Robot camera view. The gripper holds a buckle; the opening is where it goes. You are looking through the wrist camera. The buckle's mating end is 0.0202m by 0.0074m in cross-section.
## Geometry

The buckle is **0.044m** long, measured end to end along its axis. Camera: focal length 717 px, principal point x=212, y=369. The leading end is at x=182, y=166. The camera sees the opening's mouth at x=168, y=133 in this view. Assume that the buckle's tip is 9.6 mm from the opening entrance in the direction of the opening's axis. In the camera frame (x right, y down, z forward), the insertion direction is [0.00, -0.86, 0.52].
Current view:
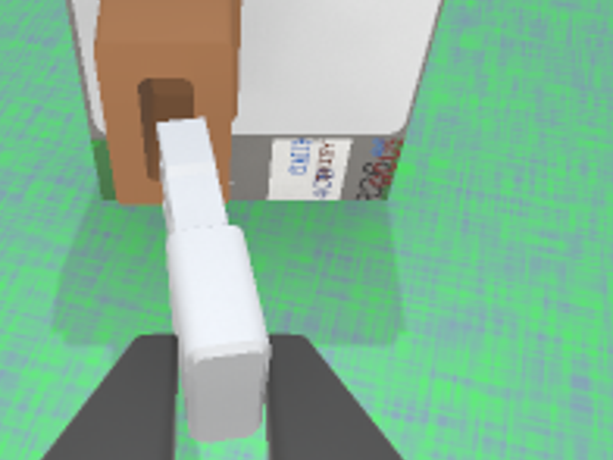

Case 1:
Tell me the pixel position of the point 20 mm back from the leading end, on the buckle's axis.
x=200, y=260
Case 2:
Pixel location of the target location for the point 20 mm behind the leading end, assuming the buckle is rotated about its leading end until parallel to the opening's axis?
x=180, y=263
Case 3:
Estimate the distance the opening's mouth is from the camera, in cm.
12.8 cm
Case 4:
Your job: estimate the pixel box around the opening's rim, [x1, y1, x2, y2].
[136, 78, 196, 181]
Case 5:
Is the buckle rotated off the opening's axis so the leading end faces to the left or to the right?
Left
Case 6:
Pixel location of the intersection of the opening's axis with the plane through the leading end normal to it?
x=166, y=174
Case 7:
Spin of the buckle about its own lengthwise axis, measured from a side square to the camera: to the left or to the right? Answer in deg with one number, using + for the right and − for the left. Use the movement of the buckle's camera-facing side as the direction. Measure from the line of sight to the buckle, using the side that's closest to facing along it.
6
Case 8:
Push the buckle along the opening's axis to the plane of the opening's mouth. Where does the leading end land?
x=184, y=125
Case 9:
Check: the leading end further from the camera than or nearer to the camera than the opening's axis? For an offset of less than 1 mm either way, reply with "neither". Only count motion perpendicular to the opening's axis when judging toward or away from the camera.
Nearer
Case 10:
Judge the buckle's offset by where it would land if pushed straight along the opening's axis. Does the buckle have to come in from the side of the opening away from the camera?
No
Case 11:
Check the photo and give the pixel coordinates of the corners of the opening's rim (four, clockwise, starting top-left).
x=136, y=78, x=193, y=78, x=196, y=181, x=147, y=181
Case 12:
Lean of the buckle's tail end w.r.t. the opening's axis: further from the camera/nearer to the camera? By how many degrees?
Nearer, 1°
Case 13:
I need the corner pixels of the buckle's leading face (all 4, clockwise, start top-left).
x=156, y=122, x=204, y=117, x=206, y=204, x=163, y=209
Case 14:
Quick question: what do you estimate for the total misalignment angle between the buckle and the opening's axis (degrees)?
9°
